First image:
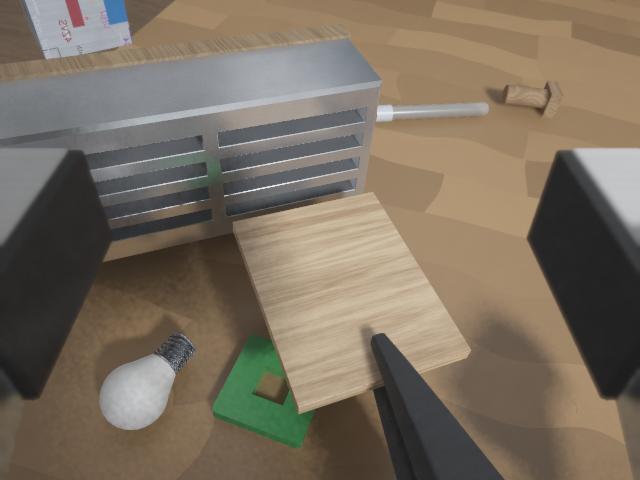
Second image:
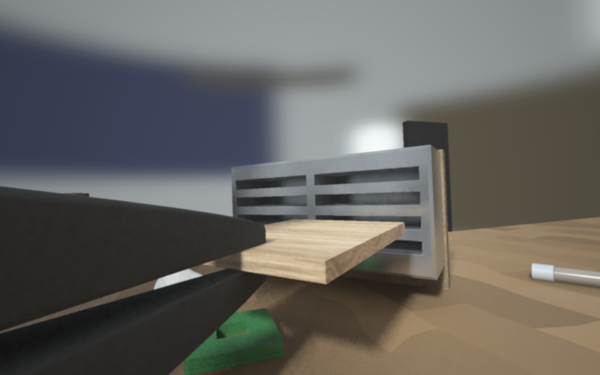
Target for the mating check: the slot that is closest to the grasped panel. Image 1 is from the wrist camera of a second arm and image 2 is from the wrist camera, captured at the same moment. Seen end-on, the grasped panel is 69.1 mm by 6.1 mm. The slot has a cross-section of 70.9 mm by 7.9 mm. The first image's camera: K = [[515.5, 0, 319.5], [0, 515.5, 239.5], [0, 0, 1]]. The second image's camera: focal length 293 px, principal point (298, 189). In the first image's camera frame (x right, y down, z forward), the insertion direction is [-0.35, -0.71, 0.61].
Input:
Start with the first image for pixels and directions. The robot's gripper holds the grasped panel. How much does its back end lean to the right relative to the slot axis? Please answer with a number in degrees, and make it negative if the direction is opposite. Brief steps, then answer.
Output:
Leading end at (305, 210)
50 mm back along its center line: (345, 294)
If it were straight, that would be at (346, 293)
The difference has a component of 0.7 px to the left
At about 2.44 px/mm, that's 0.7 / 2.44 = 0.3 mm
Its back end leans asin(0.3 / 50) = 0° that way
So: 0

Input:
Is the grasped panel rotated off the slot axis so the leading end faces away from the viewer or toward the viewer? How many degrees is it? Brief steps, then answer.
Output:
If it were straight, the grasped panel would be seen about 49° from end-on
It's seen about 50° from end-on
Its back end leans 50 - 49 = 1° away from the viewer, so its leading end points toward the viewer
So: toward, 1°

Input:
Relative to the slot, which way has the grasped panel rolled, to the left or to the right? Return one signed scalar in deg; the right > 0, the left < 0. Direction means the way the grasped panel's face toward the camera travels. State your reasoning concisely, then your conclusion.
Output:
Across its leading end, its midline runs from (232, 226) to (372, 196)
Matched to the slot, that would run from (232, 226) to (372, 195)
So it's rolled about 0°
So: 0

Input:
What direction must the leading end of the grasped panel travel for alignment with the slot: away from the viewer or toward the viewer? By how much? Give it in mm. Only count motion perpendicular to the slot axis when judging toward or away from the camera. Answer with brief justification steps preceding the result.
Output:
The first image: leading end at (305, 210), slot at (293, 175)
The second image: leading end at (343, 225), slot at (363, 221)
Let g be the gap along the axis, d the offset away from the first image's camera, and s the offset to the right in the first image
s ≈ -2.6 mm
In the first image it looks 16.7 mm out along the axis: 0.71 g + 0.71 d + 0.01 s = 16.7
In the second image it looks -0.7 mm across the axis (down is positive): 1.0 d - 0.09 s = -0.7
Solving: g = 24.5 mm, d = -0.9 mm
So: away, 0.9 mm

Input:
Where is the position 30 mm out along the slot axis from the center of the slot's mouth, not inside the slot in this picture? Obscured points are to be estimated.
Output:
(314, 217)

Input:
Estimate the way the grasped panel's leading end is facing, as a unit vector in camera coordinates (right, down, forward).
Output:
[-0.35, -0.72, 0.60]

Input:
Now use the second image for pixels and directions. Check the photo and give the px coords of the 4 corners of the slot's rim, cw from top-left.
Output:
(315, 215), (420, 216), (421, 229), (315, 226)

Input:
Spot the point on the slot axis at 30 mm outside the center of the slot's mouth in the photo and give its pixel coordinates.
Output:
(344, 227)

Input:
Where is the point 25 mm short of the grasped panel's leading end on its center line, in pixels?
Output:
(323, 231)

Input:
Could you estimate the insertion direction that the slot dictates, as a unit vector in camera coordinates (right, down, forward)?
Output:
[0.54, 0.00, 0.84]

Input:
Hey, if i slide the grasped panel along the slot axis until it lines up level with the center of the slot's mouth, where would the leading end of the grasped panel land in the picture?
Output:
(358, 221)

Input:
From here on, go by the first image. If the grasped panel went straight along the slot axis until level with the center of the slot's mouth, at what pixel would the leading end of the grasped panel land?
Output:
(288, 177)
